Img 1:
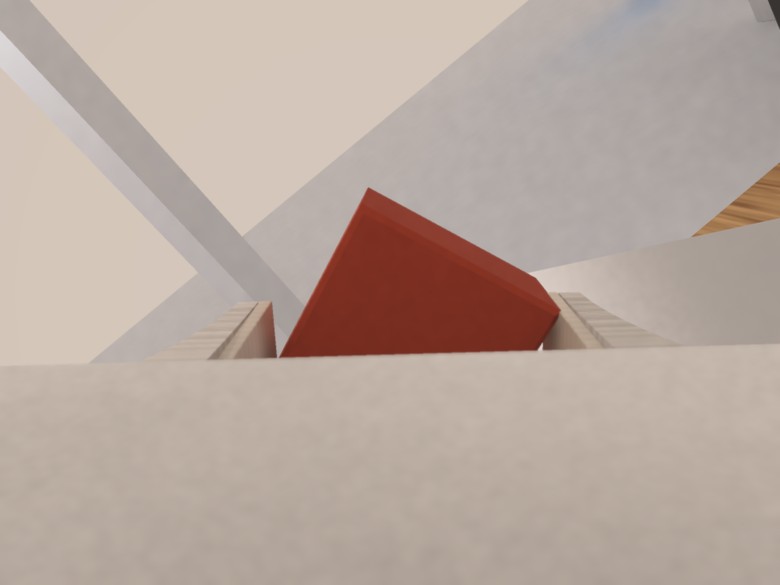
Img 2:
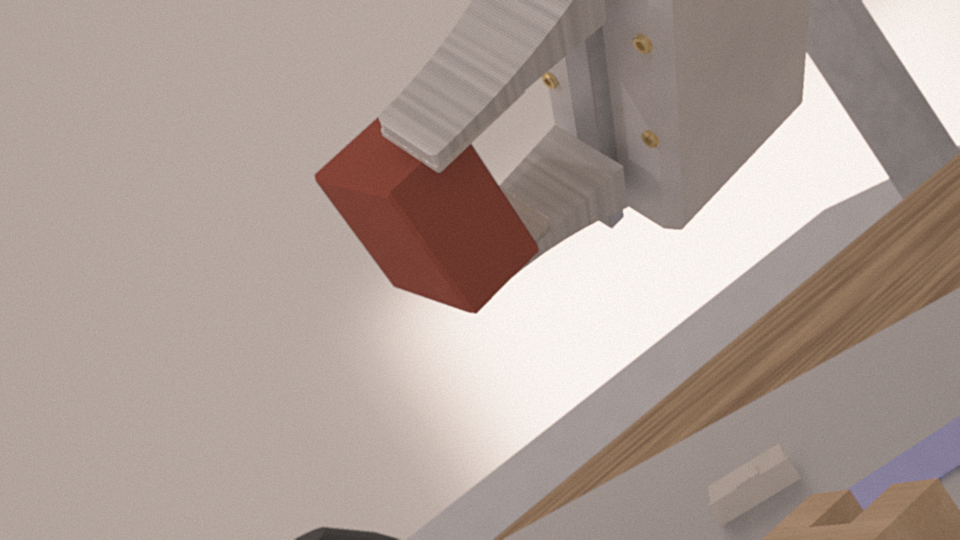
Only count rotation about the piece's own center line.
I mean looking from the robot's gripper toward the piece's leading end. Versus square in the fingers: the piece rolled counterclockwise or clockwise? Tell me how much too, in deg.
30 degrees clockwise

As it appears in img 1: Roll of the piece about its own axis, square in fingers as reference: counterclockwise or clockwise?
clockwise

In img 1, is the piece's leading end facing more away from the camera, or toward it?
away

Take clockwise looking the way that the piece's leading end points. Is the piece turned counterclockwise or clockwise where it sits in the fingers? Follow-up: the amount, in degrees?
30 degrees clockwise
